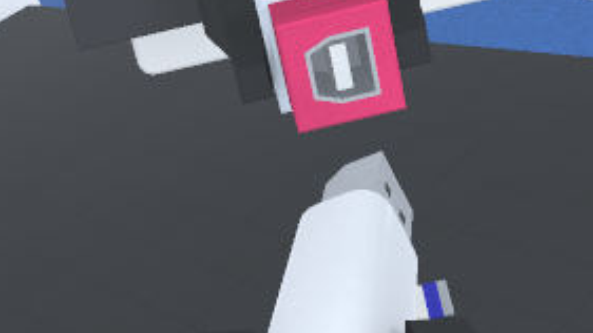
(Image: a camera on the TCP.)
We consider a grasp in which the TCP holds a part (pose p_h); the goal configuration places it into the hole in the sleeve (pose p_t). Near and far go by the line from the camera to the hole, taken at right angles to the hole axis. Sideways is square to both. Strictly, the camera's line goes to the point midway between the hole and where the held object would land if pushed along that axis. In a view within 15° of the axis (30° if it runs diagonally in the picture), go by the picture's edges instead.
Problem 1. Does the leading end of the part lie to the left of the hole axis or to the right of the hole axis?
left

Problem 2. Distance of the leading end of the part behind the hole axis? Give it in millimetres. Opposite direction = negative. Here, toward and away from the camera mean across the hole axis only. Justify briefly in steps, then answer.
Tip at (367, 191), hole at (342, 68)
Gap along the axis ≈ 26.3 mm
Pushed straight in, it lands at (334, 114)
Its miss has a component of 37.9 px away from the viewer
Scale that way ≈ 6.98 px/mm
Offset = 37.9 / 6.98 = 5.4 mm
So: 5.4

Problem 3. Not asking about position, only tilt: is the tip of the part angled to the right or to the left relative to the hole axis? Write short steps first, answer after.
Tip at (367, 191)
20 mm back along its center line: (351, 283)
If it were straight, that would be at (403, 277)
The difference has a component of 49.7 px to the left
At about 10.75 px/mm, that's 49.7 / 10.75 = 4.6 mm
Its rear end leans asin(4.6 / 20) = 13° that way, so its tip points to the right
So: right

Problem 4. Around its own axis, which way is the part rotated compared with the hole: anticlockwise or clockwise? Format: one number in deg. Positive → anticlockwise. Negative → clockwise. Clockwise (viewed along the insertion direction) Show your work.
Across its tip, its midline runs from (337, 203) to (397, 180)
Matched to the hole, that would run from (334, 195) to (400, 187)
So it's rolled about 15° anticlockwise
So: 15

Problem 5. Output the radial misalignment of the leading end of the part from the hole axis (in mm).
6.5
